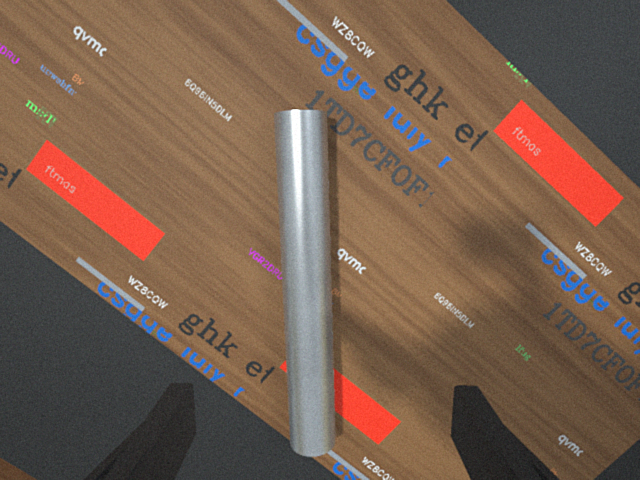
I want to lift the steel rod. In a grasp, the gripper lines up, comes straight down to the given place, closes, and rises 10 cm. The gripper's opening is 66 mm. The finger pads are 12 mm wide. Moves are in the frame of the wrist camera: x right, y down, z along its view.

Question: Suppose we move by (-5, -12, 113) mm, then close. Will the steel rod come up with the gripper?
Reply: No.

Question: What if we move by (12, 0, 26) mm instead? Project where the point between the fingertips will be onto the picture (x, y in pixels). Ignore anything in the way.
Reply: (361, 376)

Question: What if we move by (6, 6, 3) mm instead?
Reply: (345, 427)

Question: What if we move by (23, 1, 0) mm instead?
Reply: (413, 414)

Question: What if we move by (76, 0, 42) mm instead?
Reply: (532, 361)

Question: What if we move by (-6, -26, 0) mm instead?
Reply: (301, 308)

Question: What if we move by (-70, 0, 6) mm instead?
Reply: (66, 401)

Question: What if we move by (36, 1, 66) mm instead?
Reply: (406, 346)

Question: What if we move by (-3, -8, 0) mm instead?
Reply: (312, 379)
